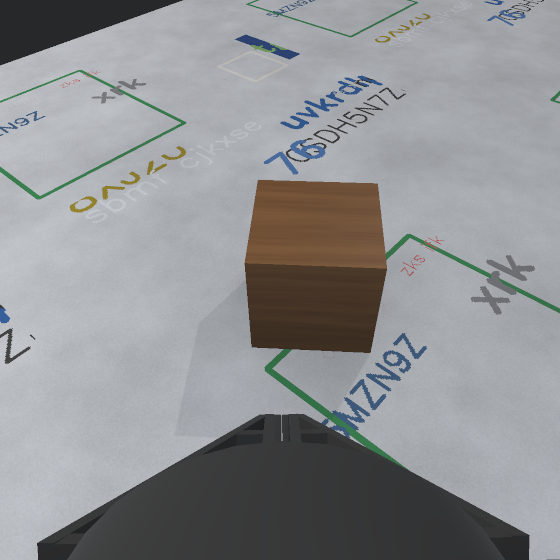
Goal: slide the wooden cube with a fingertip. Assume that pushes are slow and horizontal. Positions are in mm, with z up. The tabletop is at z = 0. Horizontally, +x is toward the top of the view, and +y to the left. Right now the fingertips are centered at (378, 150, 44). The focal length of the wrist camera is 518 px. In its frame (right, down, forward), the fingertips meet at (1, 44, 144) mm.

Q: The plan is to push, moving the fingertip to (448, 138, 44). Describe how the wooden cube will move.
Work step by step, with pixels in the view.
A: The push goes from (281, 438) to (313, 261).
In the view, it goes mostly up.
The center of mass is at (314, 266). Projected to the push's height, it's at (315, 231).
The push's line passes through the center of mass.
Pushing up, through the center of mass, slides it with almost no turn.
Answer: It slides along with almost no turn.
